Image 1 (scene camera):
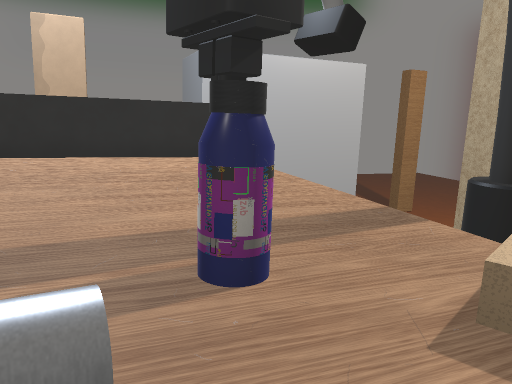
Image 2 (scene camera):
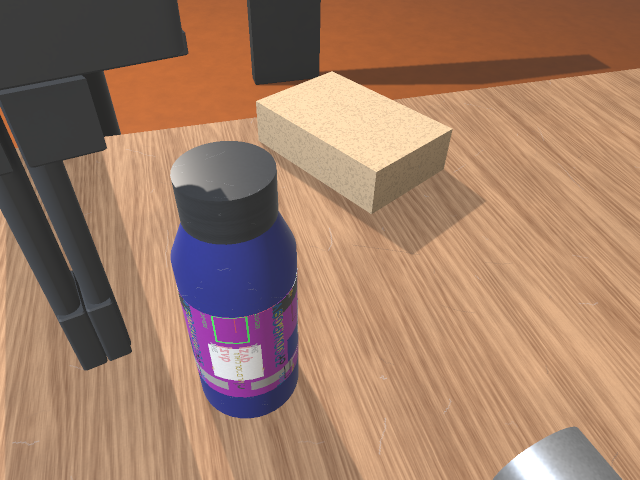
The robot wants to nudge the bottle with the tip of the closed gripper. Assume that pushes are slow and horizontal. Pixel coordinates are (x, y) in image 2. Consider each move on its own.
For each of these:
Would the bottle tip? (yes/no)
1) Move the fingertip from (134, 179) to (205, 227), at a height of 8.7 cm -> yes
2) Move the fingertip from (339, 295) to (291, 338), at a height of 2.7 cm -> no
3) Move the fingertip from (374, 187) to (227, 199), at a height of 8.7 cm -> yes
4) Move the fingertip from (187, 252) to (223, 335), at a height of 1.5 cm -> no
